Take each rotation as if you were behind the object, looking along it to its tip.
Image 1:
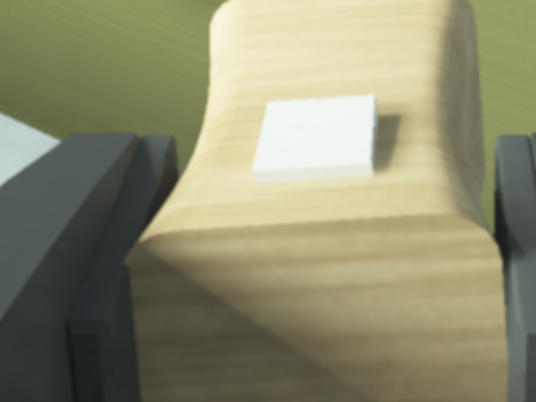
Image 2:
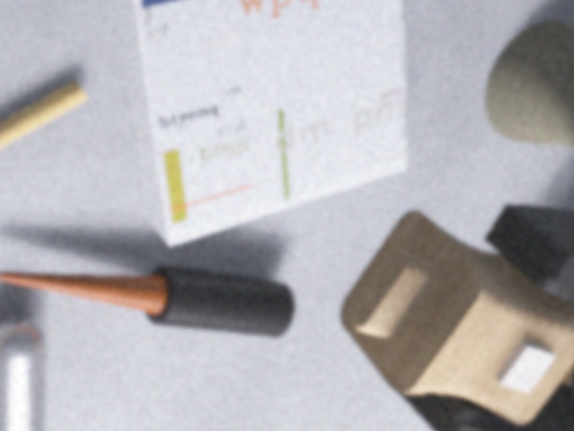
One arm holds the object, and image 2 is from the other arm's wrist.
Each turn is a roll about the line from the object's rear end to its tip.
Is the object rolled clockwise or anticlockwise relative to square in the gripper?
anticlockwise
